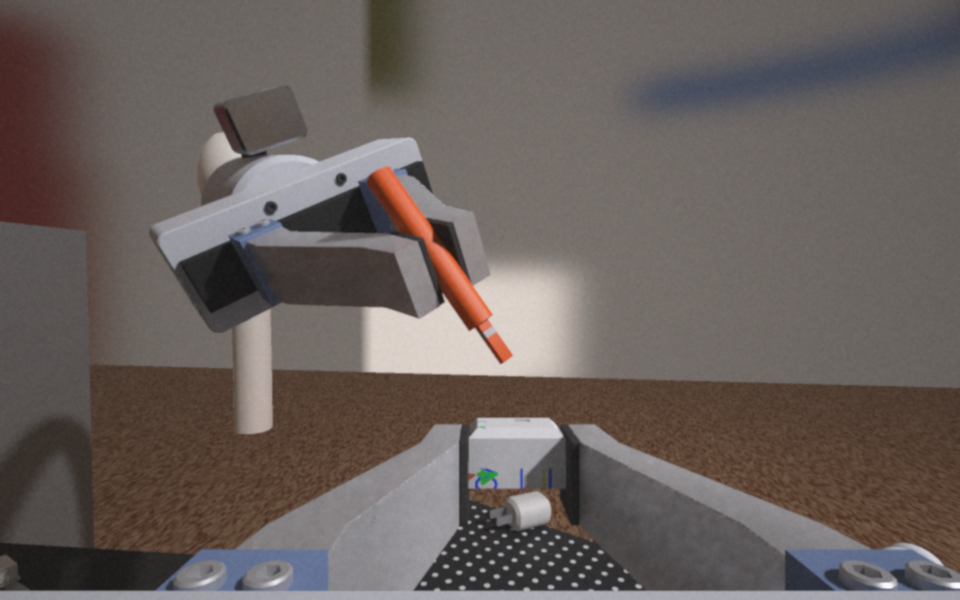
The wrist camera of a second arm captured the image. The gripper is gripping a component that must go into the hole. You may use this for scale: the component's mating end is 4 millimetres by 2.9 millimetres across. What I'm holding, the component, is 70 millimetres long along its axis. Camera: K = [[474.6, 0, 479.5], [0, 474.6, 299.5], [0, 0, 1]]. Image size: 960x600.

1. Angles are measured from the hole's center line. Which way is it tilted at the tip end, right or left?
right

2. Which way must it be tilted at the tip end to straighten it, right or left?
left

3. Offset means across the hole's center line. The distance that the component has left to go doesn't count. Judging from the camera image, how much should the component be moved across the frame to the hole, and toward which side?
5 mm toward the right
